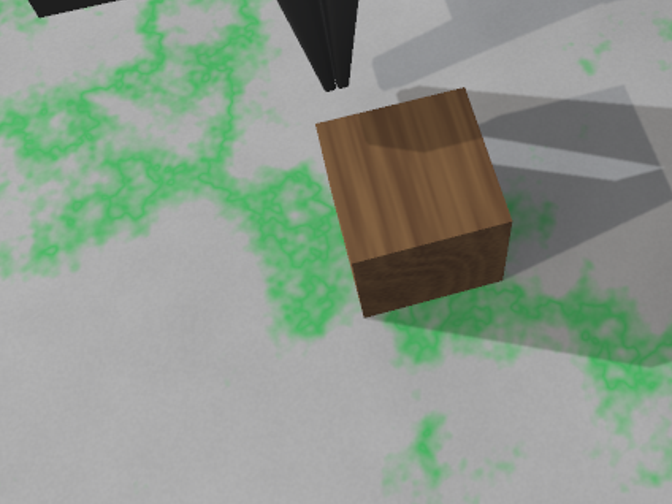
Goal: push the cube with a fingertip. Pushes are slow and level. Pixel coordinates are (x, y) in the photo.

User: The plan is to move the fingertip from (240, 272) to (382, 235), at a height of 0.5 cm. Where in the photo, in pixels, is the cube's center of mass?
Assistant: (413, 205)

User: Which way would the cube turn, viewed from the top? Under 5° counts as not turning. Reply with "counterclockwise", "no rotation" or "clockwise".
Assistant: no rotation
